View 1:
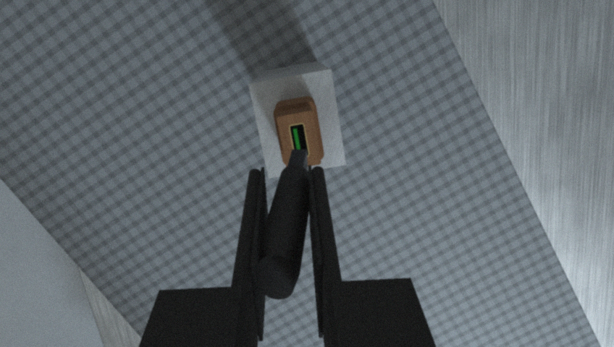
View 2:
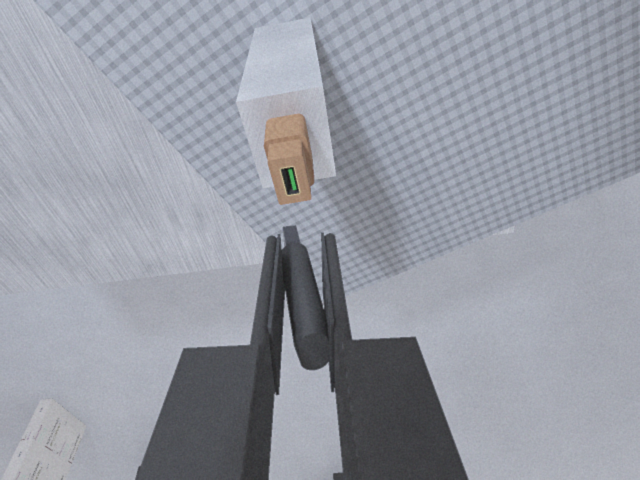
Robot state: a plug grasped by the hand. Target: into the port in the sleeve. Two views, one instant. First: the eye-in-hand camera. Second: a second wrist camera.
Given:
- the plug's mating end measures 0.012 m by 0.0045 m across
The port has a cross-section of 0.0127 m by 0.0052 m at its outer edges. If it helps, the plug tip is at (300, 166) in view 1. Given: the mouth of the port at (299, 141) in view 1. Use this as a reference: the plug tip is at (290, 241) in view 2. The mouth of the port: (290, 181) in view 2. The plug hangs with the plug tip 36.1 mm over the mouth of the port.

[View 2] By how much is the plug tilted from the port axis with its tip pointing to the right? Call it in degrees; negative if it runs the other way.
-6

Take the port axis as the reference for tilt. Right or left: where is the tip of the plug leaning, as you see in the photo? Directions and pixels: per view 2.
left

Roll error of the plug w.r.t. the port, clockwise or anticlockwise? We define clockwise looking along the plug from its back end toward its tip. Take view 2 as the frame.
clockwise

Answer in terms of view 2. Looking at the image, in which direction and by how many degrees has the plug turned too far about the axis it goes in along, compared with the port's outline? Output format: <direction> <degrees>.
clockwise 8

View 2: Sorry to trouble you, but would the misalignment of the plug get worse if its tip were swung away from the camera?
Yes

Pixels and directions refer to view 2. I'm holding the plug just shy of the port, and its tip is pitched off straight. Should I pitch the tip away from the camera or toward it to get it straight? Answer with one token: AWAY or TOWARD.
TOWARD

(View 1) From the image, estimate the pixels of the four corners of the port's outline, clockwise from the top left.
(289, 126), (303, 123), (308, 155), (295, 157)

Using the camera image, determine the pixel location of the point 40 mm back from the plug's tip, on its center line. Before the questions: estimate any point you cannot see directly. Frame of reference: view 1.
(282, 250)

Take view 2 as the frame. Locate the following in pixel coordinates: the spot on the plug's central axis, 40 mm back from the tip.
(308, 325)

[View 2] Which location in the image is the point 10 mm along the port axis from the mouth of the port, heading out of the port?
(290, 195)

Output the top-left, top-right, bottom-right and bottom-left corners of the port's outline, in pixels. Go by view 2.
(280, 168), (293, 166), (299, 193), (287, 195)

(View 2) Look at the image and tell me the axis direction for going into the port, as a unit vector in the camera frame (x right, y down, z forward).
[-0.06, -0.66, 0.74]

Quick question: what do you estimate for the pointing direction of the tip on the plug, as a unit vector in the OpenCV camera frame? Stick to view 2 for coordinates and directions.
[-0.17, -0.50, 0.85]

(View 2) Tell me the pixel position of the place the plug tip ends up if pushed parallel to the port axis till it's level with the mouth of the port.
(290, 181)

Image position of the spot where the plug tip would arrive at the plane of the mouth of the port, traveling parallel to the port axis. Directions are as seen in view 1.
(299, 141)
